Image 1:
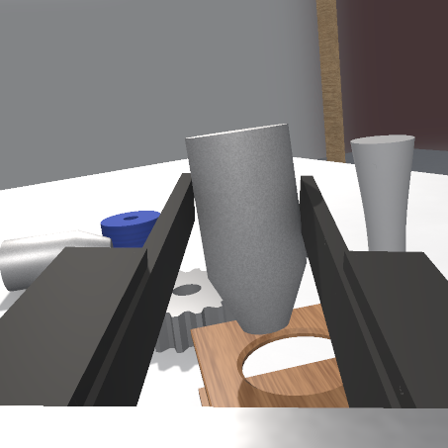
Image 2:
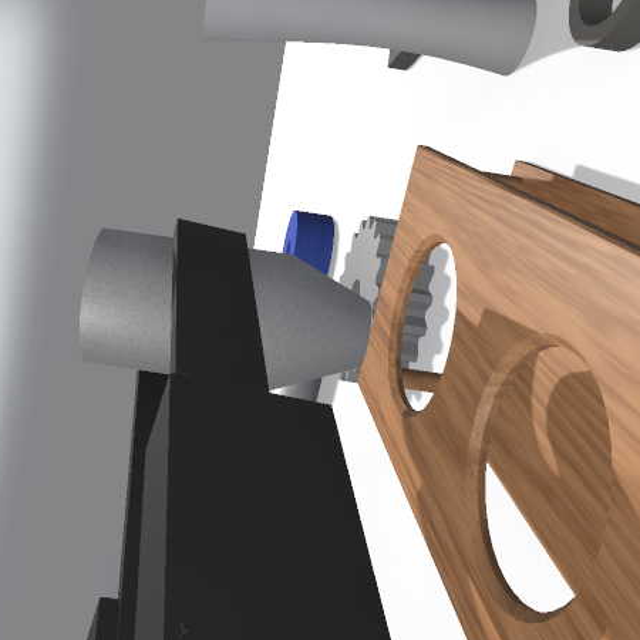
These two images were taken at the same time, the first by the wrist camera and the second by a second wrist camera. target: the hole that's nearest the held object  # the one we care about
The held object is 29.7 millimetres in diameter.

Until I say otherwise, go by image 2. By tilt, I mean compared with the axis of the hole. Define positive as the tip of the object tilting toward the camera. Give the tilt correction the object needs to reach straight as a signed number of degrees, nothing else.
-5

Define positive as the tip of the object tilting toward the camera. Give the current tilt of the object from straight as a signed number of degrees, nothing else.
5

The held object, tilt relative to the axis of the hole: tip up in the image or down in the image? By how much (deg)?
0°

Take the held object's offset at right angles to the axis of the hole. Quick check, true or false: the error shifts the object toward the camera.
False

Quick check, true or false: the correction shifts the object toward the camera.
True
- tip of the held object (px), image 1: (265, 324)
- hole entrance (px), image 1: (299, 357)
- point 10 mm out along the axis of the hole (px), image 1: (297, 325)
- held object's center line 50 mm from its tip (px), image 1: (240, 160)
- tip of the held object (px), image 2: (363, 334)
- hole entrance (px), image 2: (418, 325)
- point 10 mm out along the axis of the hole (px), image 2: (368, 317)
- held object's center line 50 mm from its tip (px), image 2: (134, 300)
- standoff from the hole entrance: 7.6 mm
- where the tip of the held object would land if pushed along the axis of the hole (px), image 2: (398, 339)
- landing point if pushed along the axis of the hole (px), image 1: (267, 347)
